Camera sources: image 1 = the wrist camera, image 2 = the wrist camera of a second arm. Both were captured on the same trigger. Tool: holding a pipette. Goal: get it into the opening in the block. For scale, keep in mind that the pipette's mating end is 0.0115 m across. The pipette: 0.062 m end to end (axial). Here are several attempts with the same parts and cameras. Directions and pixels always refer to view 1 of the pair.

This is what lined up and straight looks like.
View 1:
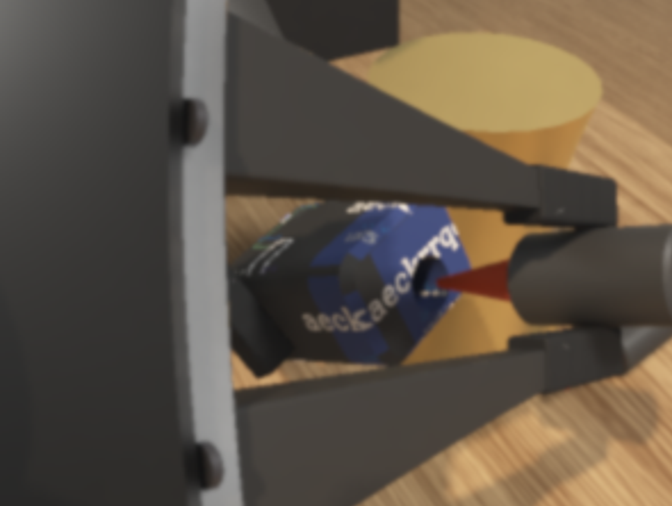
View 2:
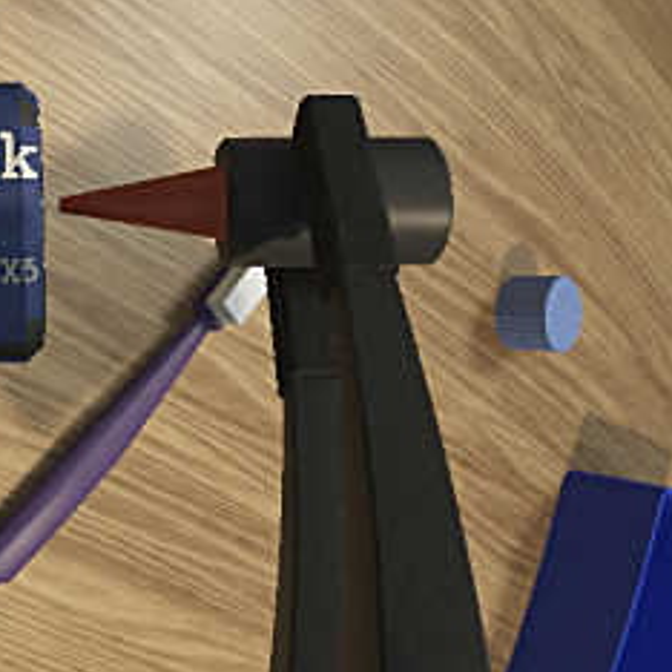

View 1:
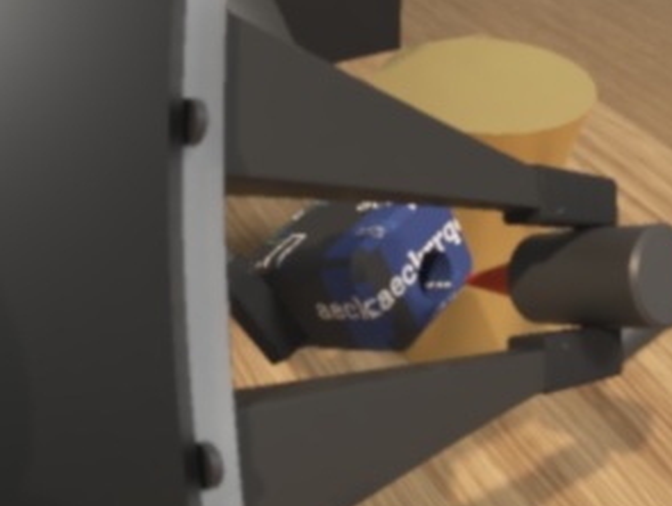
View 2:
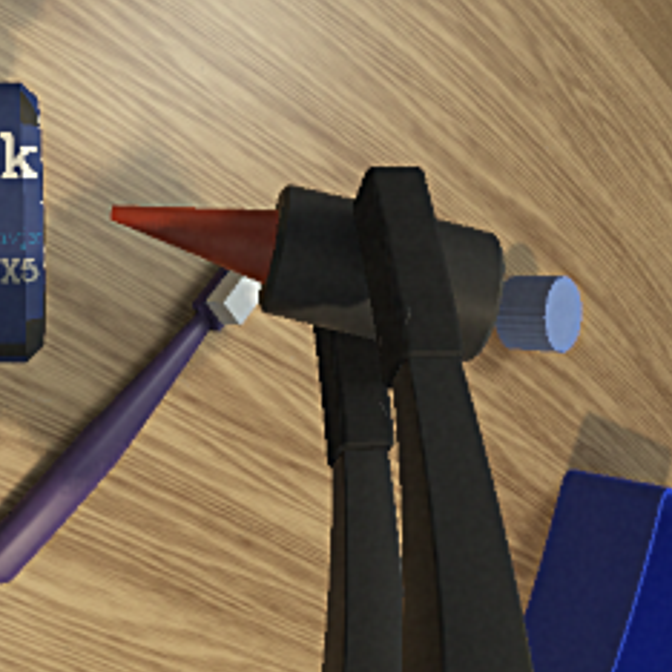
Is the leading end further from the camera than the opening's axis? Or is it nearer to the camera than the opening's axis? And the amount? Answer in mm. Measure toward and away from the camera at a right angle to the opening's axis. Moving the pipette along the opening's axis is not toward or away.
0 mm

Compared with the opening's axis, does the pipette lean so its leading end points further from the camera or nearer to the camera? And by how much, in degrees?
further, 14.9°

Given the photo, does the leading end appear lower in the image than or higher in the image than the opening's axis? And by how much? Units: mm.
lower, 2 mm

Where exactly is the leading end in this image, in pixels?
(468, 280)

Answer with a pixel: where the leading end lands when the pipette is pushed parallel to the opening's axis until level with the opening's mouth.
(434, 282)

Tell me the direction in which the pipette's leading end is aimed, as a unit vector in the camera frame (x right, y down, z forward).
[-0.62, -0.03, 0.78]

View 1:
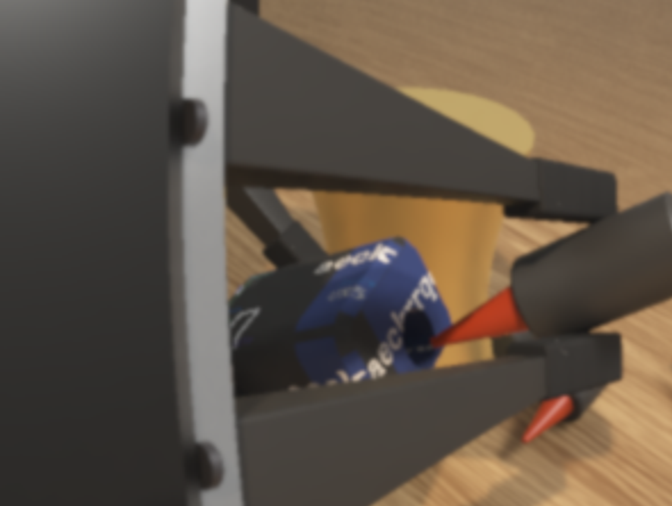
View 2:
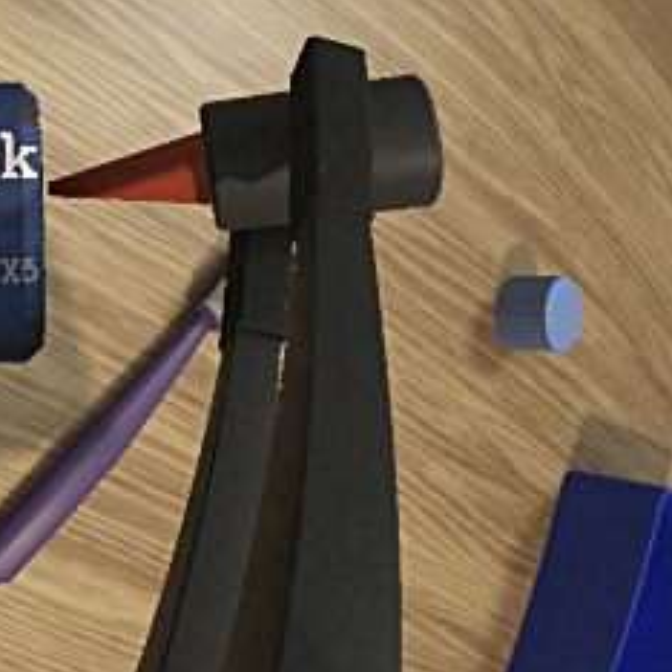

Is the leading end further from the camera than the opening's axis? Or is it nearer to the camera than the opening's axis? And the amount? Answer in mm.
further, 4 mm

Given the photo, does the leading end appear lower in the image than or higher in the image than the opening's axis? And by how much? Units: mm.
lower, 2 mm

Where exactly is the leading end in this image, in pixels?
(433, 343)

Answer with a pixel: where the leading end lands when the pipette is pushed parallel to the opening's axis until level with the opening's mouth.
(430, 343)

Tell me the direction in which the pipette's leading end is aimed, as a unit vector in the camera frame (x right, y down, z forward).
[-0.83, 0.34, 0.43]

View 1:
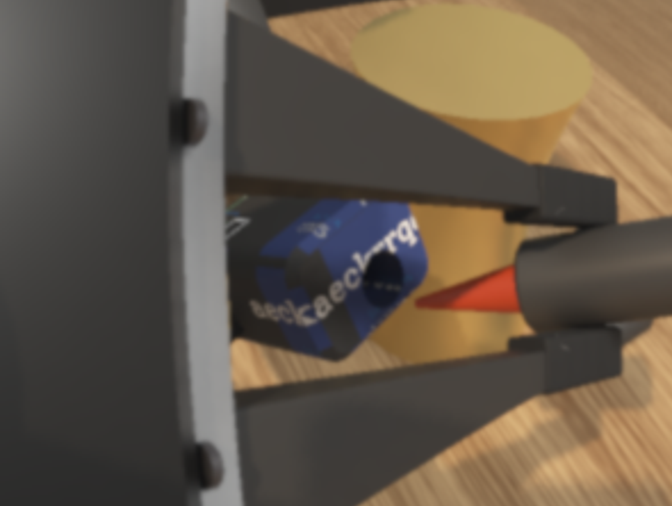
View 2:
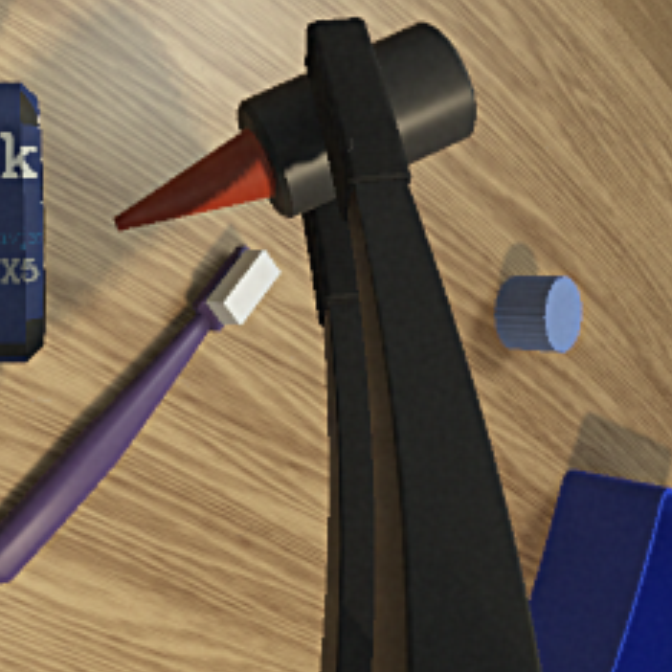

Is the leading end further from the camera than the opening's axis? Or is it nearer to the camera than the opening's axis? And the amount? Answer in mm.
0 mm

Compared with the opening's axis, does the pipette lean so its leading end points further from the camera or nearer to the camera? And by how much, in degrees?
nearer, 15.6°

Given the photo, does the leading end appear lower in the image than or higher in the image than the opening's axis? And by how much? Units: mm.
lower, 4 mm

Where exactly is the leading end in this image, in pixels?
(416, 303)

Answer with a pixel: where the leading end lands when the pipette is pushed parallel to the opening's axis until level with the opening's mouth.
(379, 298)

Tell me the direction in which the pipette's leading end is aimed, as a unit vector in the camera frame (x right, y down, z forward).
[-0.93, 0.12, 0.35]

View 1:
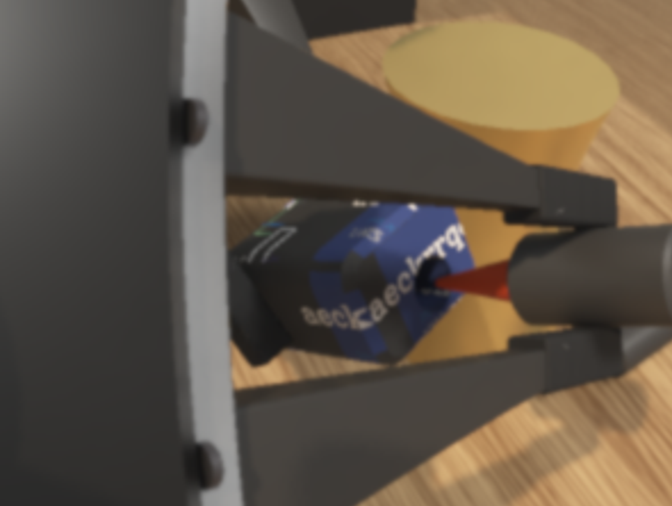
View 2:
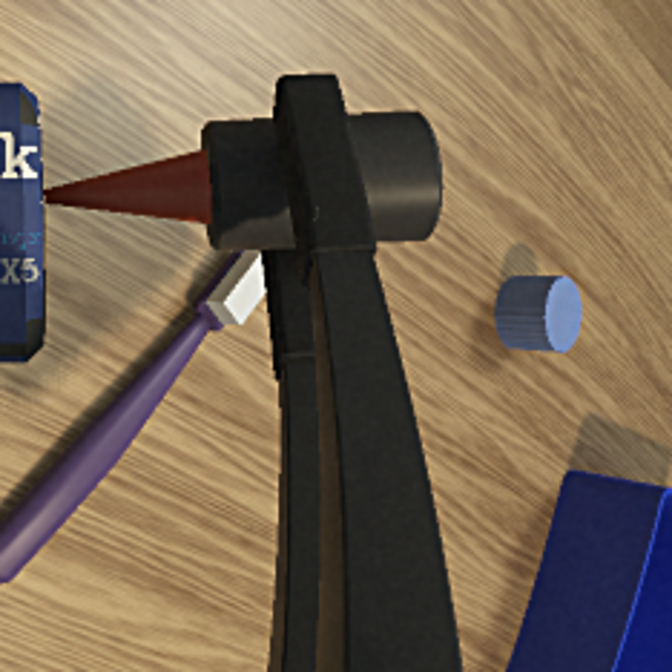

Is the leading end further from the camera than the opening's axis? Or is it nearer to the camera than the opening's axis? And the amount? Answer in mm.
further, 2 mm

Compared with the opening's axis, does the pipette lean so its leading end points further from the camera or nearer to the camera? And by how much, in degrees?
further, 0.3°

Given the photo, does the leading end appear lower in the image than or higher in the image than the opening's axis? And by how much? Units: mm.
0 mm

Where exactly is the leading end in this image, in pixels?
(439, 283)

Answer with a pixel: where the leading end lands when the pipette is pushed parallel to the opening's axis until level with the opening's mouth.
(438, 283)

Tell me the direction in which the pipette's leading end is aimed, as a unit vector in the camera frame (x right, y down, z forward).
[-0.80, -0.01, 0.60]
